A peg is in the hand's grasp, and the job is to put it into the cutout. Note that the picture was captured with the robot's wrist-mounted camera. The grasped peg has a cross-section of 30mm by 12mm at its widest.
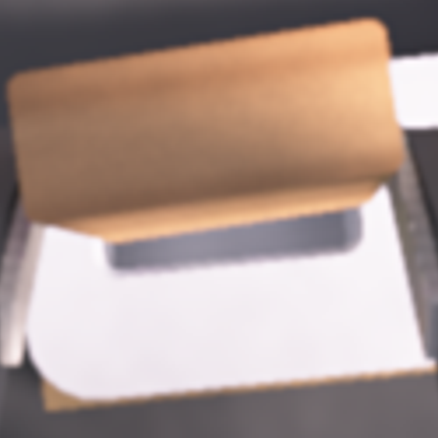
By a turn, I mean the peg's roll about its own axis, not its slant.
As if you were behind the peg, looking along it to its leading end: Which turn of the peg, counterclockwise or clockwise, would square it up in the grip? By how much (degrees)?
8° clockwise
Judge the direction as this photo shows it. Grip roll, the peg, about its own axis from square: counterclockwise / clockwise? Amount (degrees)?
8° counterclockwise
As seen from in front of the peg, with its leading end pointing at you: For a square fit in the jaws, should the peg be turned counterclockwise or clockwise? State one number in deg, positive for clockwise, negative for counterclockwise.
-8
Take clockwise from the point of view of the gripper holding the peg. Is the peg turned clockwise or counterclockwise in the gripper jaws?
Counterclockwise
